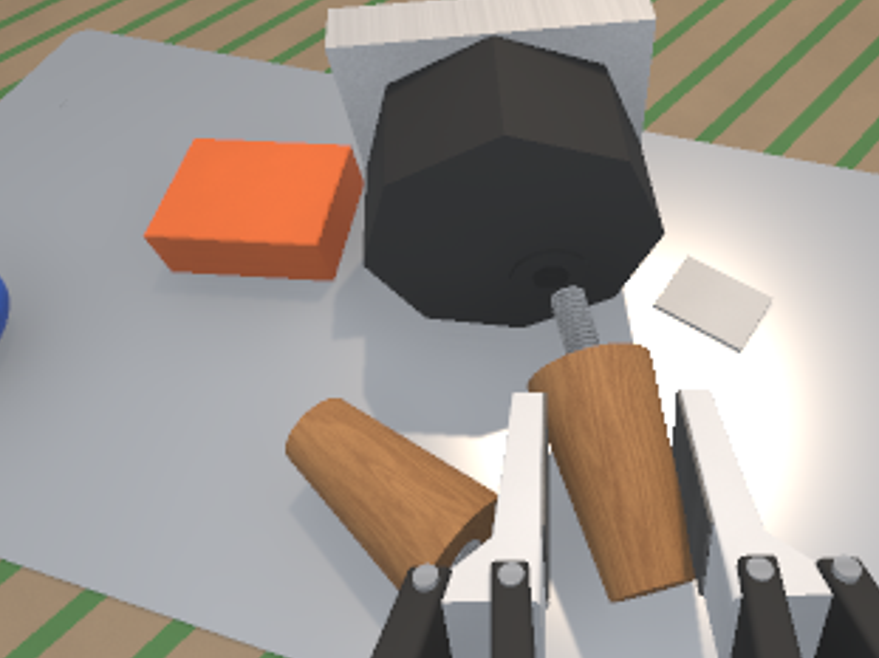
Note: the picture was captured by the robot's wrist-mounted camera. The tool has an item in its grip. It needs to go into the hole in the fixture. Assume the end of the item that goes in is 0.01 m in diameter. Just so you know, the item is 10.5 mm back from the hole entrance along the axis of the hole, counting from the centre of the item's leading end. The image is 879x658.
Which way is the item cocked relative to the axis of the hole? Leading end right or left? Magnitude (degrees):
7° left
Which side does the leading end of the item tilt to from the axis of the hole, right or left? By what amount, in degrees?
7° left
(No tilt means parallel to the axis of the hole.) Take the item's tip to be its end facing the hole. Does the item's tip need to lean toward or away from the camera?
It needs to lean away from the camera.
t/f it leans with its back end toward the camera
false
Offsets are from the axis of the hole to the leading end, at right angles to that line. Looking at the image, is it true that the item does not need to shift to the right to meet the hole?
Yes
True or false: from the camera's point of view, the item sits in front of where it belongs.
True
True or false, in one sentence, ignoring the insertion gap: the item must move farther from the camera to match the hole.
True, it must move farther from the camera.
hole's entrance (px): (550, 277)
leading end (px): (567, 295)
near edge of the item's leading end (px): (566, 287)
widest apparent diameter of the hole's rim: 38 px
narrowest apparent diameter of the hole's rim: 22 px
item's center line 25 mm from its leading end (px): (591, 376)
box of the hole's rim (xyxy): [531, 266, 569, 288]
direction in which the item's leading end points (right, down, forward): [-0.24, -0.86, 0.45]
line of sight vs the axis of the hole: 55°
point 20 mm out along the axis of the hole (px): (559, 336)
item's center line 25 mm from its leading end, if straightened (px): (579, 374)
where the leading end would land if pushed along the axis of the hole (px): (562, 265)
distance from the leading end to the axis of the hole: 0.0065 m
